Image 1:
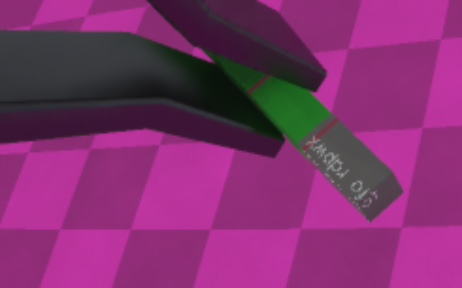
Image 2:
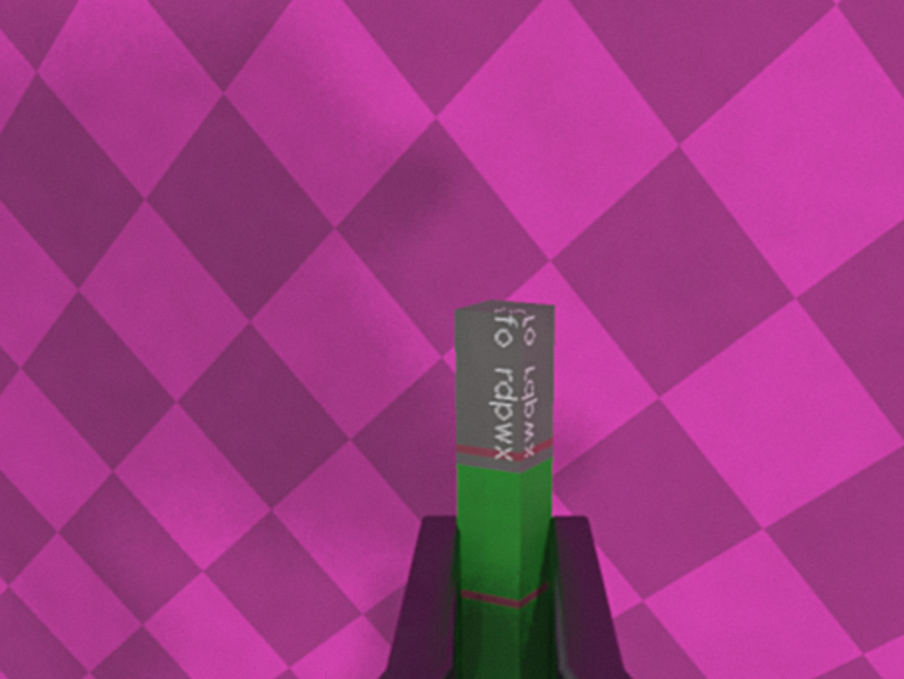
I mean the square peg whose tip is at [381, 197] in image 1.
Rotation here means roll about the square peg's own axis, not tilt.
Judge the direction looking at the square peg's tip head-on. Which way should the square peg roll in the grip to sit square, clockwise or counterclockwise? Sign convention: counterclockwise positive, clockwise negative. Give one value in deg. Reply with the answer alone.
28
